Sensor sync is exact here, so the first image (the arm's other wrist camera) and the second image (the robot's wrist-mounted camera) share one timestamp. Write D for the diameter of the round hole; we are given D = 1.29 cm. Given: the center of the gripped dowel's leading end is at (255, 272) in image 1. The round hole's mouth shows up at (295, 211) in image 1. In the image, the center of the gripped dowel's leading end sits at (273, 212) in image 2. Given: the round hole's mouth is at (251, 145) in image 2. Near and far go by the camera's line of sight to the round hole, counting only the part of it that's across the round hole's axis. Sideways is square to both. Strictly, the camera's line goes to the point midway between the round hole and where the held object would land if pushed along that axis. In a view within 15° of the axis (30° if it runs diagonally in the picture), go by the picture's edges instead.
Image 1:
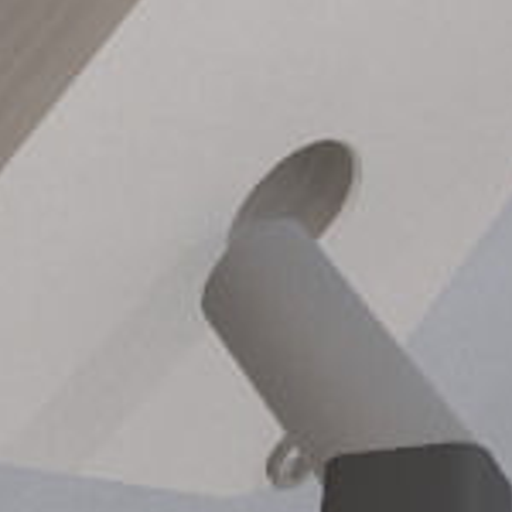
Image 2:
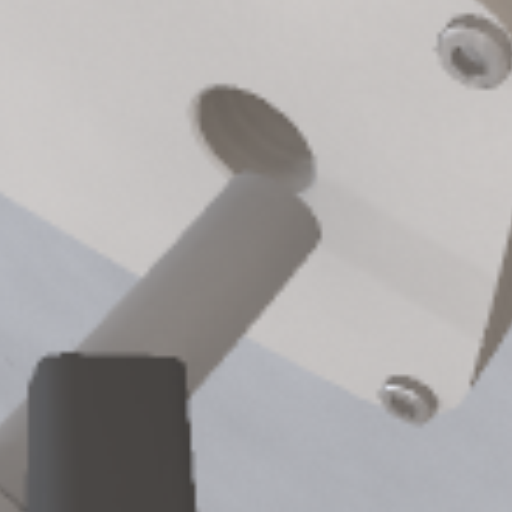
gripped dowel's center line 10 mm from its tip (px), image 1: (324, 363)
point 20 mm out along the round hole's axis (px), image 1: (444, 389)
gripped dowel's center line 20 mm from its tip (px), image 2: (137, 368)
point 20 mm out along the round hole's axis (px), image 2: (114, 291)
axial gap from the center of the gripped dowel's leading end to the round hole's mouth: 3 mm
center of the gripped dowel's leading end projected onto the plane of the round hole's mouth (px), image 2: (291, 192)
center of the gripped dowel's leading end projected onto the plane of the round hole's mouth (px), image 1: (236, 247)

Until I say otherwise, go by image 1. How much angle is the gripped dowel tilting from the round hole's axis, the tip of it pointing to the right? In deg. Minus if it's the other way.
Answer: 0

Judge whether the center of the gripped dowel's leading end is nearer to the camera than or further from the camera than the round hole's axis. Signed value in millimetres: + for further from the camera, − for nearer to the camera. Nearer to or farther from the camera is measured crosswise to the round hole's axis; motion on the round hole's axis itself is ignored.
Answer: -2

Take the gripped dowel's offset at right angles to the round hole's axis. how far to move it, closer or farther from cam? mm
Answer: farther, 2 mm
